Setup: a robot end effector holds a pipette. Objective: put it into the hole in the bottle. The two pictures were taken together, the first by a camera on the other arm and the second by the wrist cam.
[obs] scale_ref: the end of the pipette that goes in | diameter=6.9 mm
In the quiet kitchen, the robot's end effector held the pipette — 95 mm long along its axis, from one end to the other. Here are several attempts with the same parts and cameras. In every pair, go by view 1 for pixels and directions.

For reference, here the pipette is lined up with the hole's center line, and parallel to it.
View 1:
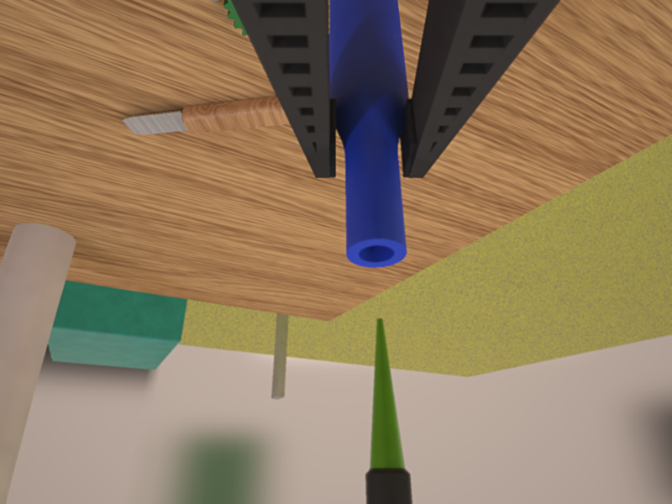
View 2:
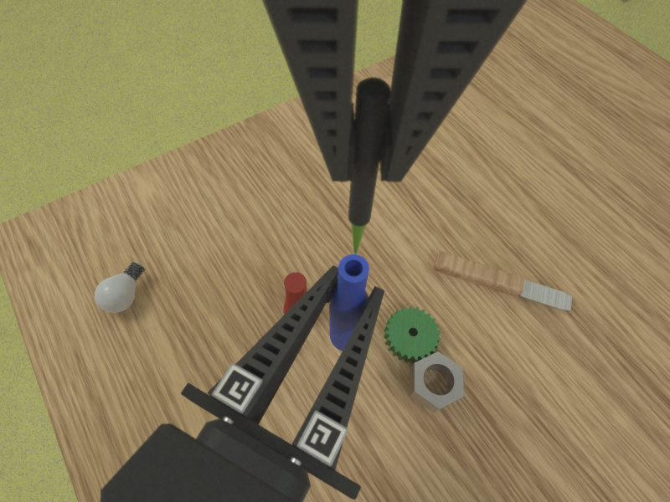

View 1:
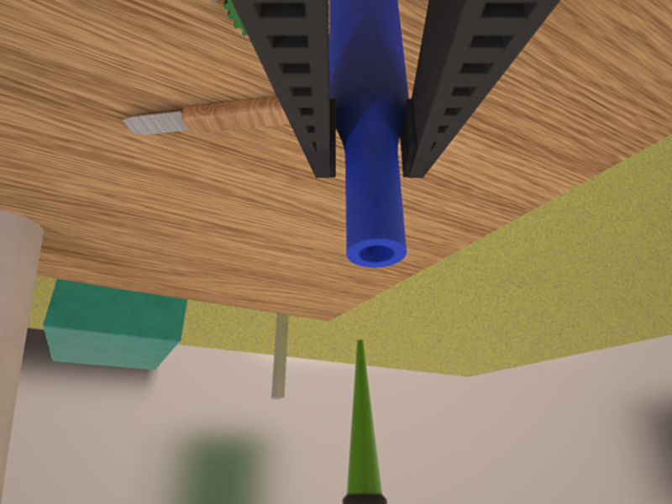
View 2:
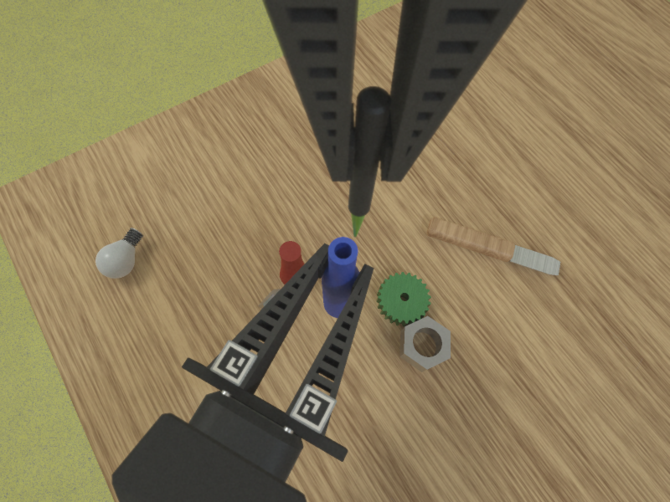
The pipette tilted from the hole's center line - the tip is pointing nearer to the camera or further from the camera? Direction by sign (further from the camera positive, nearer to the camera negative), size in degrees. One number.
0

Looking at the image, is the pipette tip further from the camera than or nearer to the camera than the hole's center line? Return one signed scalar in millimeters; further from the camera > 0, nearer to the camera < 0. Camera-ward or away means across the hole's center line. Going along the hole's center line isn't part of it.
1.9
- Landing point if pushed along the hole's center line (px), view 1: [357, 258]
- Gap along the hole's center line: 21.2 mm
